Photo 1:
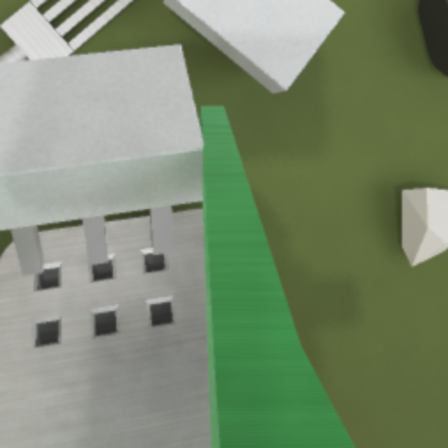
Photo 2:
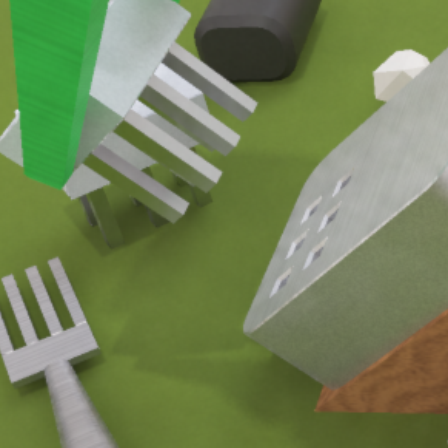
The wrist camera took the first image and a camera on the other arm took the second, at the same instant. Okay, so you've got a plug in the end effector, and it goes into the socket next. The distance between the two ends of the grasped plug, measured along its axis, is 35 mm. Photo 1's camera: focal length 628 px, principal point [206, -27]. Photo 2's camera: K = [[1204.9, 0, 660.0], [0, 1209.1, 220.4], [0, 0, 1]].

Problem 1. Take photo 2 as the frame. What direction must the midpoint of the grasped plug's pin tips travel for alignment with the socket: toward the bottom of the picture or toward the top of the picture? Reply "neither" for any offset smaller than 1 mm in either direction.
neither
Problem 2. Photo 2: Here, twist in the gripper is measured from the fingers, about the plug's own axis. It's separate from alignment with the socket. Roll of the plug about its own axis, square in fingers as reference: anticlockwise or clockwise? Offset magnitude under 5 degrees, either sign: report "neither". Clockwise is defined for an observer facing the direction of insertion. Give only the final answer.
anticlockwise
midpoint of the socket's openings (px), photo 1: [103, 293]
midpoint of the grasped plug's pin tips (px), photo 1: [96, 226]
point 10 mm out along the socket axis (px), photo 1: [100, 268]
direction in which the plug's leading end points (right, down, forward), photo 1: [-0.03, 0.82, 0.57]
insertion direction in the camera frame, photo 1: [-0.03, 0.82, 0.57]
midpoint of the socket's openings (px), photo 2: [313, 230]
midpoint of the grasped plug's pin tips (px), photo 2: [216, 161]
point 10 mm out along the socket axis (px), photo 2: [275, 203]
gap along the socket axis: 0.0247 m
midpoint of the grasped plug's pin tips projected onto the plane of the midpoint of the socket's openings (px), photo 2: [313, 230]
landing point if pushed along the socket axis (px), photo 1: [104, 293]
